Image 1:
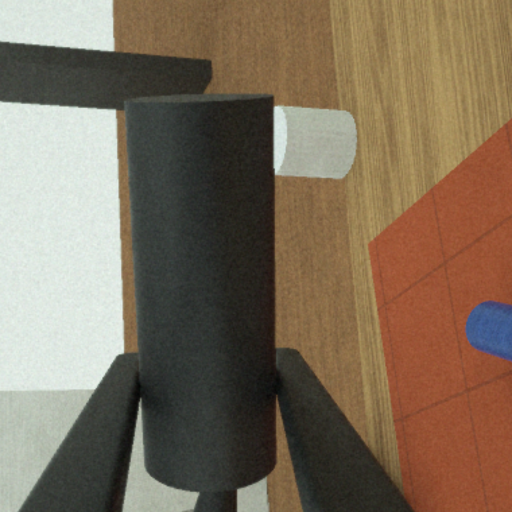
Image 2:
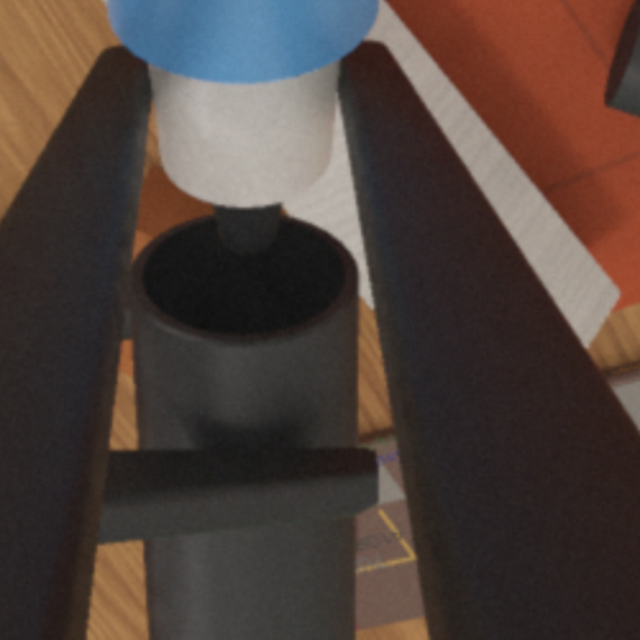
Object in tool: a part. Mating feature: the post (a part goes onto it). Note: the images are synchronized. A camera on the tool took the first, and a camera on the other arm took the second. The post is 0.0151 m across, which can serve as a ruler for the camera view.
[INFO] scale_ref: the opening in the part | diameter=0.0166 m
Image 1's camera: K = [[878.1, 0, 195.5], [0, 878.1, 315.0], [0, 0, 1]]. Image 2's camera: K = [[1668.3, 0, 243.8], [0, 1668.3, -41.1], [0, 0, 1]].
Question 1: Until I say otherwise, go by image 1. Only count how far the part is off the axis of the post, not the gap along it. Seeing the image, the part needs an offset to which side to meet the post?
The right

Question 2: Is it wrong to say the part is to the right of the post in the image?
Yes

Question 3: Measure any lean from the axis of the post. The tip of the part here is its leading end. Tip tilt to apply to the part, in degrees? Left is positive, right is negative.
+9°

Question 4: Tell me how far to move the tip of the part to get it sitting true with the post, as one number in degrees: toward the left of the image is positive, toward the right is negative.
9°
